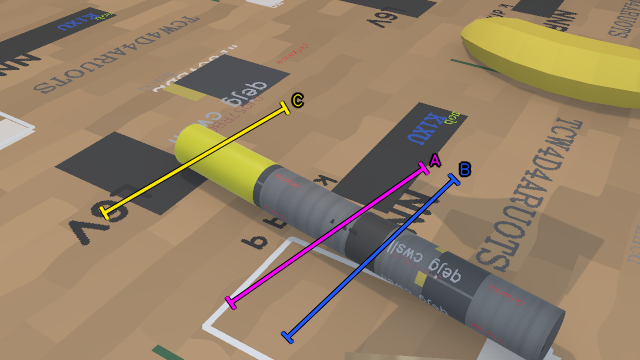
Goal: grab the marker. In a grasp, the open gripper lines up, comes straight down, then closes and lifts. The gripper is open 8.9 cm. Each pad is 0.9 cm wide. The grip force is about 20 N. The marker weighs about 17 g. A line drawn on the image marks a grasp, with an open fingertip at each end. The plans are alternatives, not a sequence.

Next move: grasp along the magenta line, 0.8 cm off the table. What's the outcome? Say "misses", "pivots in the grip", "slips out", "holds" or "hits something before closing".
holds

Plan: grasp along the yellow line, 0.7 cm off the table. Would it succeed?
Yes

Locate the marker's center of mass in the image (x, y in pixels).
[337, 222]
